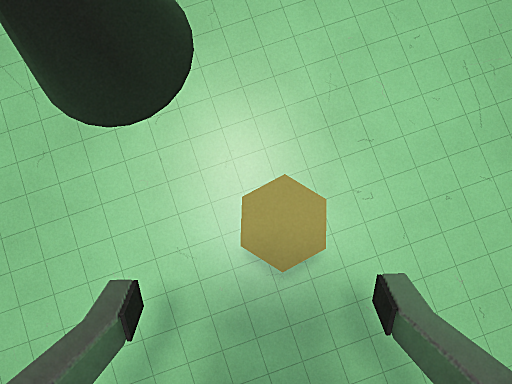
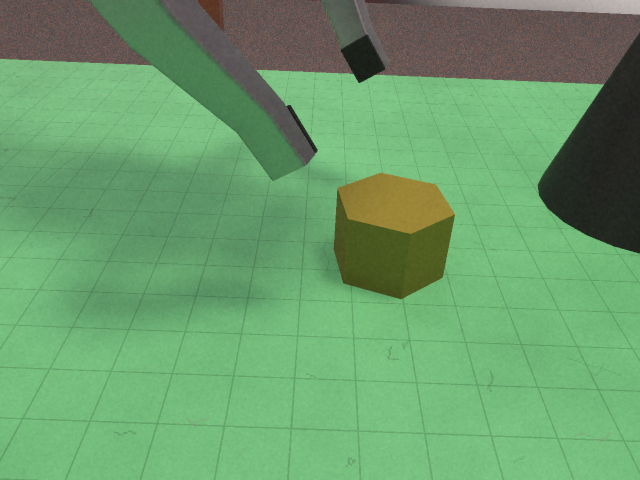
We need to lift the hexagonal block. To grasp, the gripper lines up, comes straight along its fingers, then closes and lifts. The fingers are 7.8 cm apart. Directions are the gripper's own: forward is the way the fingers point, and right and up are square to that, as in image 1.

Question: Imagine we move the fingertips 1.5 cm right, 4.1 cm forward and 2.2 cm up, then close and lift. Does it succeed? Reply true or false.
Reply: false

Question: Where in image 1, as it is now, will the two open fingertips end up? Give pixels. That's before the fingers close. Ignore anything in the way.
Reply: [196, 177] and [387, 173]

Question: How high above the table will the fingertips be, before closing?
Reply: 2.7 cm

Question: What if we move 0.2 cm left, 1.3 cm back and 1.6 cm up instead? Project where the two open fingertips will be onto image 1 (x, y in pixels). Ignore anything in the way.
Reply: [110, 286] and [389, 279]

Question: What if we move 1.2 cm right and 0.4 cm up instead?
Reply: [175, 283] and [411, 278]

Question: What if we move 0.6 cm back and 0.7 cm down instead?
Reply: [139, 321] and [377, 316]

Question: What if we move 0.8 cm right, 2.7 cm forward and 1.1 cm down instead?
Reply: [182, 263] and [368, 259]

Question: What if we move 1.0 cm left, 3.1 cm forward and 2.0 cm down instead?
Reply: [147, 275] and [323, 270]
